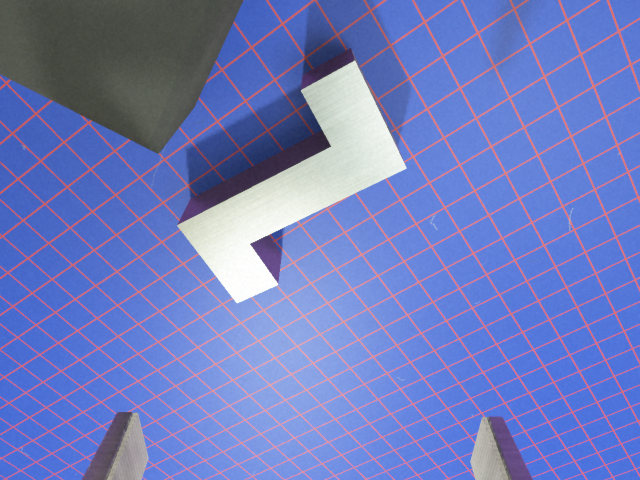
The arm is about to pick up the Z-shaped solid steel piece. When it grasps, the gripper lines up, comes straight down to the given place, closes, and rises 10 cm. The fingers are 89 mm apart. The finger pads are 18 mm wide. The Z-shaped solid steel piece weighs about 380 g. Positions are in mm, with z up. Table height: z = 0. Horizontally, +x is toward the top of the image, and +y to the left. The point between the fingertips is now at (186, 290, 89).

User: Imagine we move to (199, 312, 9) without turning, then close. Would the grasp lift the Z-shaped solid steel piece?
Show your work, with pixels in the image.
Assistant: Open fingertips: (142, 242) and (370, 246)
Their height above the table: 9 mm
Way in: clear.
The fingers overlap it by 13 mm from their tips.
Width at the pads: 31 mm
Once gripped, the pads press on it head-on.
Weight: about 380 g
Center of mass: (289, 184), 33 mm horizontally from the middle of where it's gripped
The pads can hold that.
Answer: Yes

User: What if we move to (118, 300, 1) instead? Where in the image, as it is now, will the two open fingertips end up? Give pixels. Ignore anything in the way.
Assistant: (202, 379) and (385, 381)

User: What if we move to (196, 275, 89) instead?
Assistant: (196, 411) and (540, 415)

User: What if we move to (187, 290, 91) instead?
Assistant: (140, 443) and (478, 447)

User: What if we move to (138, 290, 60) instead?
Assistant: (190, 458) and (434, 461)

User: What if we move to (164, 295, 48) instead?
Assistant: (173, 382) and (421, 385)

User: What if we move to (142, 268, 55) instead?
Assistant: (253, 439) and (492, 442)
